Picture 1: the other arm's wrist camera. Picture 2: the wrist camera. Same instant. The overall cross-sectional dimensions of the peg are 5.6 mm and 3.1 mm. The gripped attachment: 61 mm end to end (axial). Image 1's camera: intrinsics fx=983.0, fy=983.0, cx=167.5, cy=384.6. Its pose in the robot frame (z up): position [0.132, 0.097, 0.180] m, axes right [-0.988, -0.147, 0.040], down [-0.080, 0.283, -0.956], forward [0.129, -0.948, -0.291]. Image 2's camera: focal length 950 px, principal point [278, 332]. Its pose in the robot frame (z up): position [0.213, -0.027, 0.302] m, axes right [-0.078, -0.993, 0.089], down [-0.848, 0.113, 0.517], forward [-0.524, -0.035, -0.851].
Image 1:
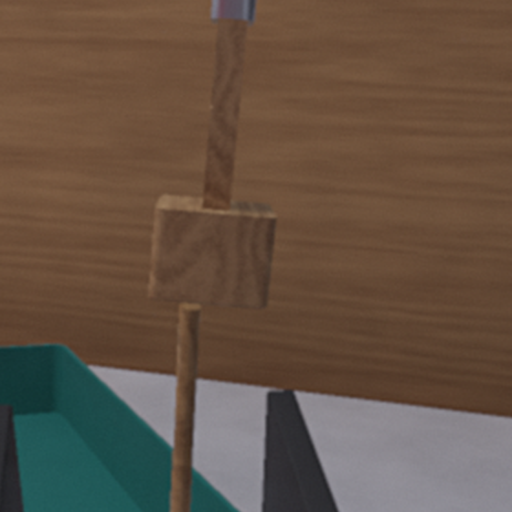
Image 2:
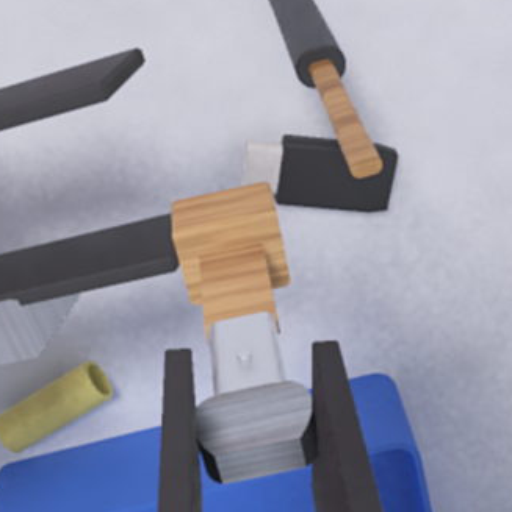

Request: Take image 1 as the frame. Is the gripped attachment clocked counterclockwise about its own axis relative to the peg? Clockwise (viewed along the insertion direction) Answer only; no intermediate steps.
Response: no
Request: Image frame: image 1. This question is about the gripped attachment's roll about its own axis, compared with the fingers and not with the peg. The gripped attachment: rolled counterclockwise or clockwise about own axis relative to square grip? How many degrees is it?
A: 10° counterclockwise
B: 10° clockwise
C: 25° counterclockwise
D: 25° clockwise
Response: A
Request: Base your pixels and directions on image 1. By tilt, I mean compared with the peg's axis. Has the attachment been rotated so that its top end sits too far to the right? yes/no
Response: yes
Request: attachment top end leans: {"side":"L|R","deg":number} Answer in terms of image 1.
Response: {"side":"R","deg":2}
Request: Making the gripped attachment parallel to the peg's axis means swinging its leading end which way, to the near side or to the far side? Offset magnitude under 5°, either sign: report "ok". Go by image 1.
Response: ok
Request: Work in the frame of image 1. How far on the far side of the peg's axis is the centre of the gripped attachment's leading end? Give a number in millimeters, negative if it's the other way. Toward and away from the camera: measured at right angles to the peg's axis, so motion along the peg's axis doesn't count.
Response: -25.6
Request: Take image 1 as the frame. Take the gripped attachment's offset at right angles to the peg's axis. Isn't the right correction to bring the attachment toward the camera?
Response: No
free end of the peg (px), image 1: [189, 306]
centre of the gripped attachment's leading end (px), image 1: [207, 292]
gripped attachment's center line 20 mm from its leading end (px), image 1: [222, 131]
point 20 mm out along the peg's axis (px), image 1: [196, 174]
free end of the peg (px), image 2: [366, 167]
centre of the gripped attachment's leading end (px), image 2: [228, 227]
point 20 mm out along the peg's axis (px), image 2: [388, 214]
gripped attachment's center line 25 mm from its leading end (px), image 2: [239, 303]
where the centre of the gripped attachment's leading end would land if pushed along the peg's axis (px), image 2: [226, 210]
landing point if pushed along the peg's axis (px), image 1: [204, 348]
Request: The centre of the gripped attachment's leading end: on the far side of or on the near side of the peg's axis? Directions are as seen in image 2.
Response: far side
